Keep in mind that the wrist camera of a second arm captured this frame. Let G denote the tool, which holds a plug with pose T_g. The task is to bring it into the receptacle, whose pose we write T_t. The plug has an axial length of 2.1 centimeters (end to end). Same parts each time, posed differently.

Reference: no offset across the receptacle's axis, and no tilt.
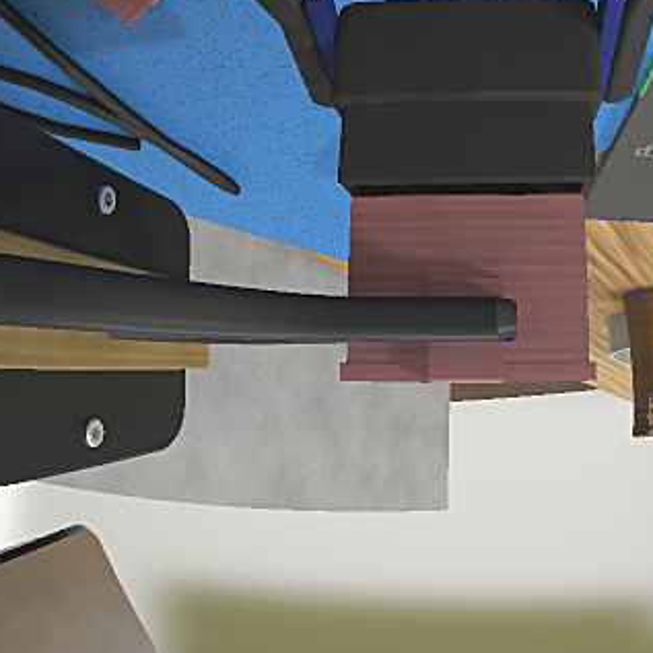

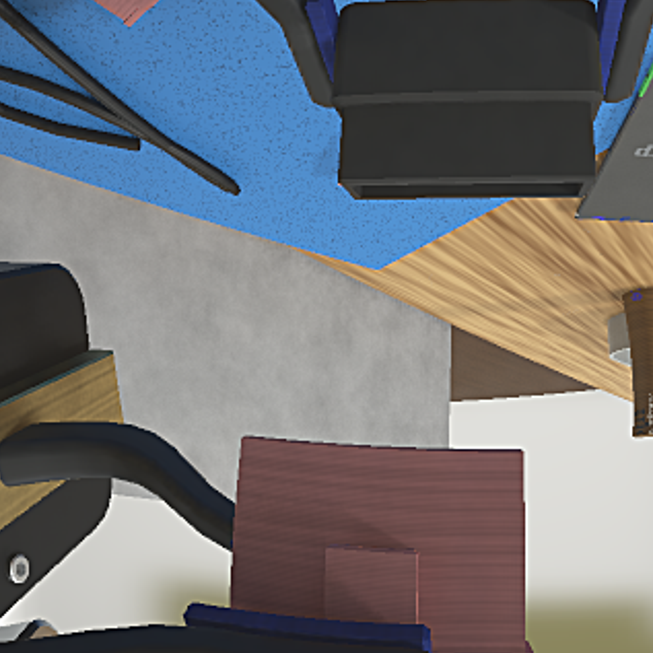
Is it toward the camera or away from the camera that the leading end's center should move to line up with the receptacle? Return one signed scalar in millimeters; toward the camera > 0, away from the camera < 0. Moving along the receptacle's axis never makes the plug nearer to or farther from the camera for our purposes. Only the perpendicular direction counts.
-10
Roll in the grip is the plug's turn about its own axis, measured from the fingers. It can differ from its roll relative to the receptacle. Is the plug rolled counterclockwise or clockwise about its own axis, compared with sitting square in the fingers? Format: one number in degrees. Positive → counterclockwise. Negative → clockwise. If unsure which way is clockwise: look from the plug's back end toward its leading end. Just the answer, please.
1
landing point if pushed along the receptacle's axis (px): (385, 163)

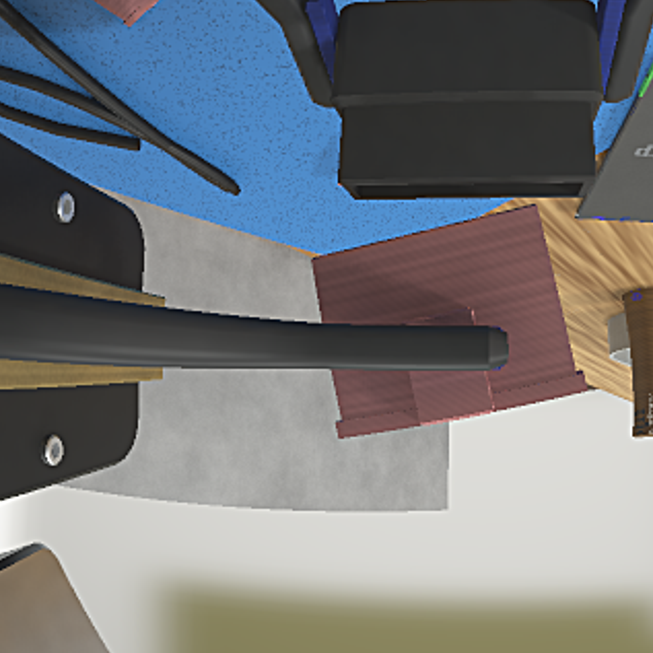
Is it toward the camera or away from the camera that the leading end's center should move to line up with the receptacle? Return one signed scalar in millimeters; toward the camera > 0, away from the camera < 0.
0
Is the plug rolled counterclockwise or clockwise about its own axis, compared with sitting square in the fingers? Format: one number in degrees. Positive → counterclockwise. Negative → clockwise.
13
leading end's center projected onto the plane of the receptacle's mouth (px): (425, 190)

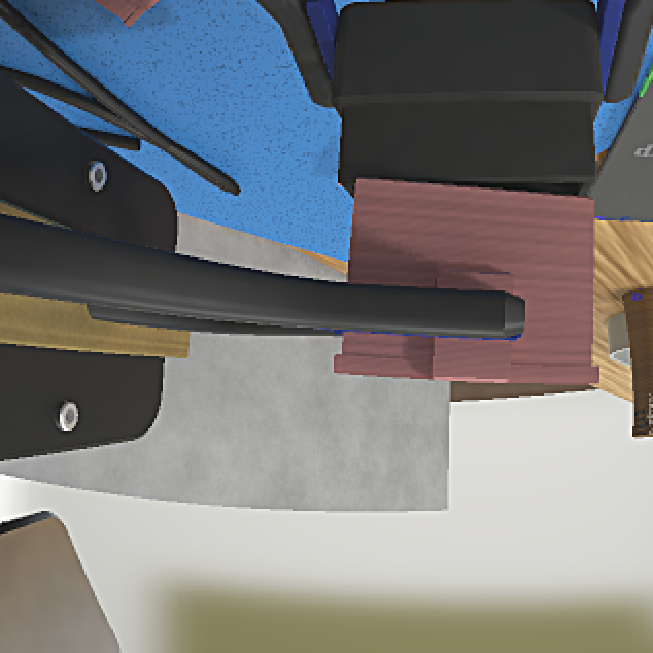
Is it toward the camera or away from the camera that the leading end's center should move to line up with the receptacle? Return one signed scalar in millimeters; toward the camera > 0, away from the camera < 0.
-2
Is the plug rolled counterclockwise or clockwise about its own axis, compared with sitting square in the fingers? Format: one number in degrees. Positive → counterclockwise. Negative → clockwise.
-8
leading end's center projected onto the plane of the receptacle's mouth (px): (474, 185)

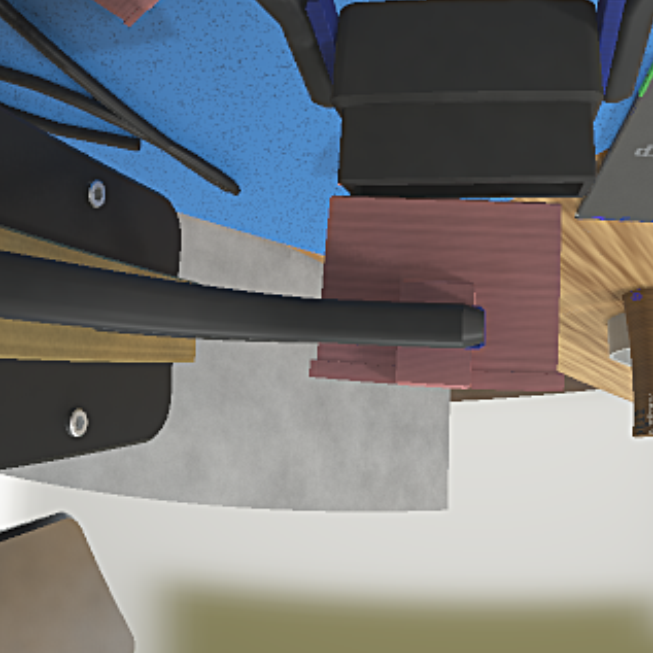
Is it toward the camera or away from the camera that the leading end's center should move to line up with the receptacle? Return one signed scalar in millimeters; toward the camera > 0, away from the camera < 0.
0
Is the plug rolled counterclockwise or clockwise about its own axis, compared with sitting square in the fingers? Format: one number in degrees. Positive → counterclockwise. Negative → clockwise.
0
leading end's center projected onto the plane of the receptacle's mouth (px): (445, 191)

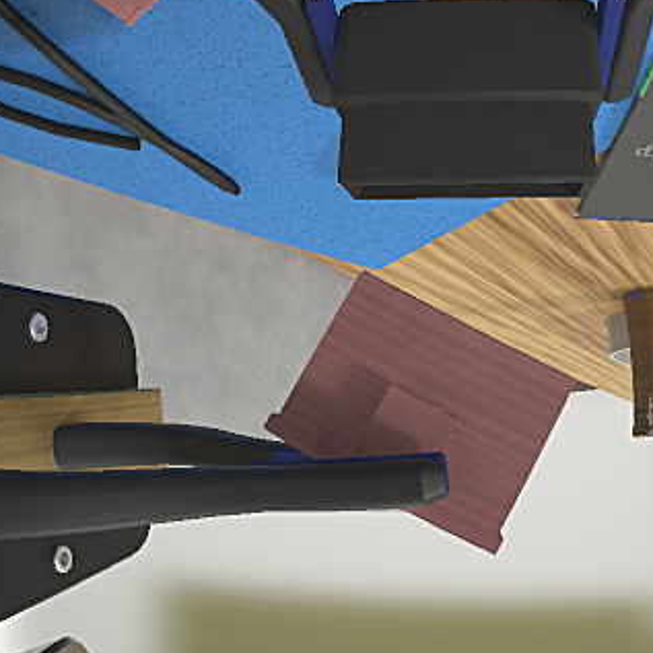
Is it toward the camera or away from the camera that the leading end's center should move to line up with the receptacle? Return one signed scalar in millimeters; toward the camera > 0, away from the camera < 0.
0
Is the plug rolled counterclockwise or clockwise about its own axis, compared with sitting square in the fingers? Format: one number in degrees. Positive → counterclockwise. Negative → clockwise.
2
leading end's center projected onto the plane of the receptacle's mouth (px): (467, 190)

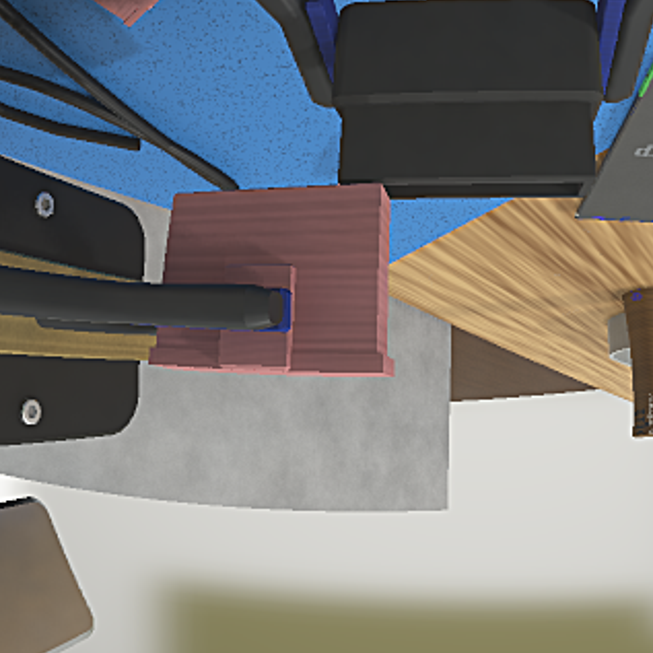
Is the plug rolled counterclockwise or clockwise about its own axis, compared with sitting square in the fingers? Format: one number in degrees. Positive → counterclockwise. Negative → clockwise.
-6
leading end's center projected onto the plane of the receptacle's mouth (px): (279, 189)

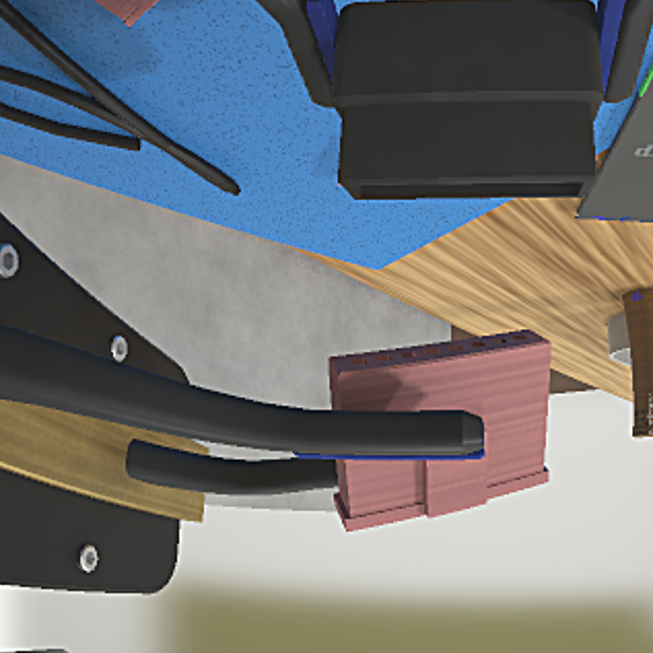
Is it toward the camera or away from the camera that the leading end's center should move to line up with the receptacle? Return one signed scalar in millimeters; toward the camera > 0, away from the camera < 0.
3
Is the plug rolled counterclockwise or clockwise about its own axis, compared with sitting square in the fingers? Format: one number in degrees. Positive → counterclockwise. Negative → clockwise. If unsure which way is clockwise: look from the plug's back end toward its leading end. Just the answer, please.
-30
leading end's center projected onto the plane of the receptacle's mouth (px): (444, 196)
